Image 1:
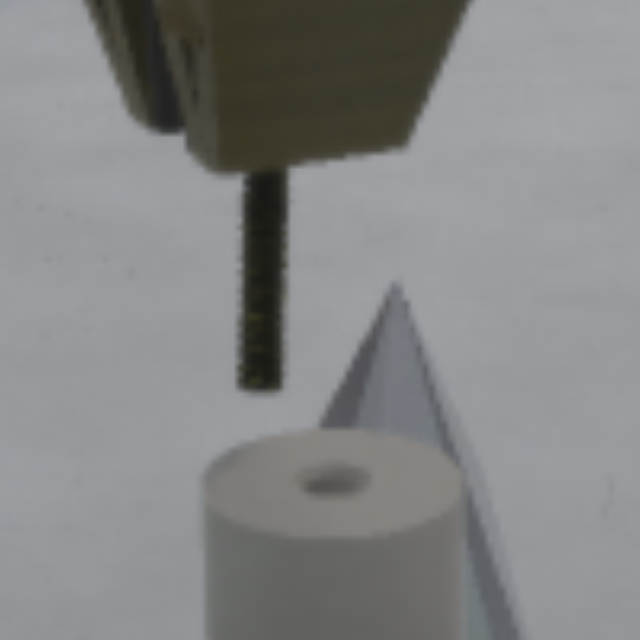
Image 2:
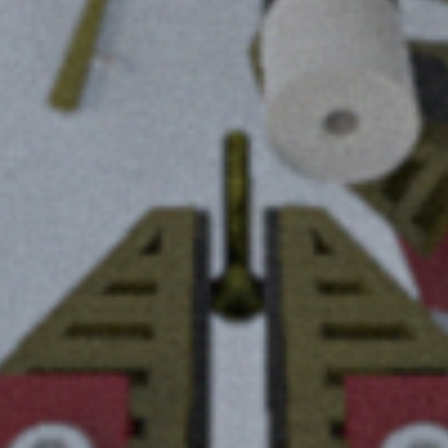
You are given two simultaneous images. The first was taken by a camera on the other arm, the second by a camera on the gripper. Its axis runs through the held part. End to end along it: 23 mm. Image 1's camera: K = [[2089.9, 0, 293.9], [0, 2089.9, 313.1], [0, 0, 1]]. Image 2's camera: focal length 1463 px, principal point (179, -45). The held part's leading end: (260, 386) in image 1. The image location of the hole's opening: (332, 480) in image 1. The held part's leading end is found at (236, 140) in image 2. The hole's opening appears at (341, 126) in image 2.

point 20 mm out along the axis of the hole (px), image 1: (328, 147)
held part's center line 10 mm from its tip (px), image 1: (264, 232)
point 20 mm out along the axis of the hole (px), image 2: (355, 270)
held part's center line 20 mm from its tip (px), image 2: (237, 279)
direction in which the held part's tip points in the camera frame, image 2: [0.03, -0.50, 0.87]
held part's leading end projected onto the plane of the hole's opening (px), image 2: (236, 127)
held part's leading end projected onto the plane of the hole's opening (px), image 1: (261, 417)
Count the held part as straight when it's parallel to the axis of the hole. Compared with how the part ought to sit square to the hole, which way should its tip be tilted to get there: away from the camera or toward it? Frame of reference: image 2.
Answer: Toward it
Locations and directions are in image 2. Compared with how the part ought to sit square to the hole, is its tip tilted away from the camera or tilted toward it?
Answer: Away from the camera
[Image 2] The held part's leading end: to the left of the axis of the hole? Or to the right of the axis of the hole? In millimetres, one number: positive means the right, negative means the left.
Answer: -10.5
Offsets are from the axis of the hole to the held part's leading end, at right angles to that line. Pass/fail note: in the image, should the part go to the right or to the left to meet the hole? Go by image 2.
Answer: To the right
